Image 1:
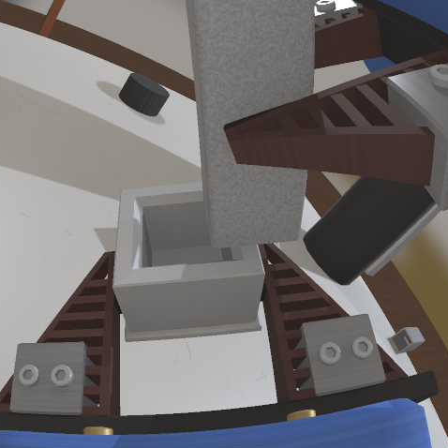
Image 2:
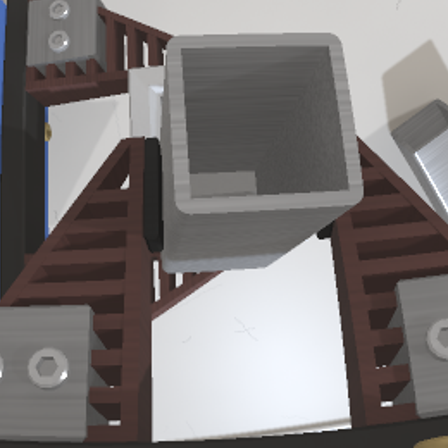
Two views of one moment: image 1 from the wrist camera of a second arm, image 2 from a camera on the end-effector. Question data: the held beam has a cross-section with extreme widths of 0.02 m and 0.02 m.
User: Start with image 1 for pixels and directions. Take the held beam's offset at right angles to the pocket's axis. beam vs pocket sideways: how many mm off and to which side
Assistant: 15.6 mm, right
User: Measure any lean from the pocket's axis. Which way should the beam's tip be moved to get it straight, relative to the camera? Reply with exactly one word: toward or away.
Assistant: away
